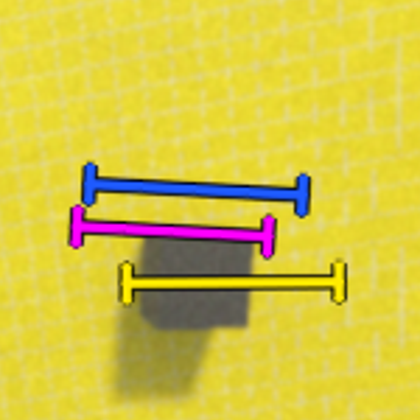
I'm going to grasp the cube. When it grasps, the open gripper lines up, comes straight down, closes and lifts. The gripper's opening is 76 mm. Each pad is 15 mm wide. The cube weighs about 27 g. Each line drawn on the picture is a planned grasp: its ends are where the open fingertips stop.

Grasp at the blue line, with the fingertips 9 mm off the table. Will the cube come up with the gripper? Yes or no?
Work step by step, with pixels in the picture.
Open fingertips: [89, 184] and [302, 195]
Way in: clear.
Between the pads: nothing. They close 7 mm to the side of it.
Answer: No
